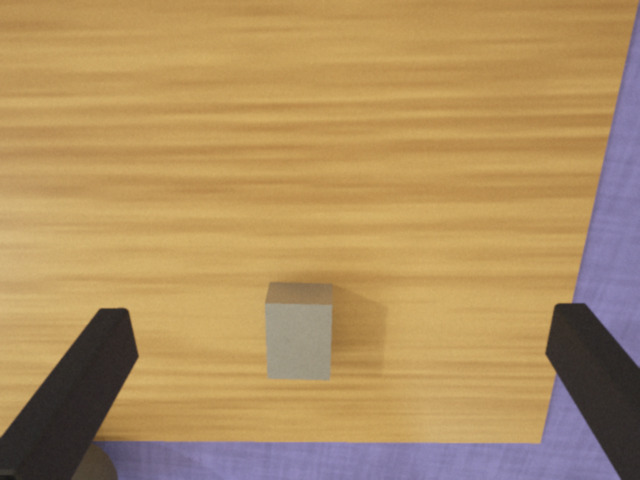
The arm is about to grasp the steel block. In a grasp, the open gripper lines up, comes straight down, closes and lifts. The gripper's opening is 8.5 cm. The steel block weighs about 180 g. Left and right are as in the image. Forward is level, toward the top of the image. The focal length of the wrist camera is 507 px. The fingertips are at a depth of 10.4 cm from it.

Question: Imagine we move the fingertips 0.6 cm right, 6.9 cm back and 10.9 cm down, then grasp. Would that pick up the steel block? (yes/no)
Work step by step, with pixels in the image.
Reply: Open fingertips: (255, 318) and (441, 316)
Their height above the table: 1.3 cm
Way in: clear.
The fingers overlap it by 0.6 cm from their tips.
Width at the pads: 3.2 cm
Once gripped, the pads press on it about 5° from head-on.
Weight: about 180 g
Center of mass: (299, 331), 1.0 cm horizontally from the middle of where it's gripped
The pads can hold that.
Answer: yes
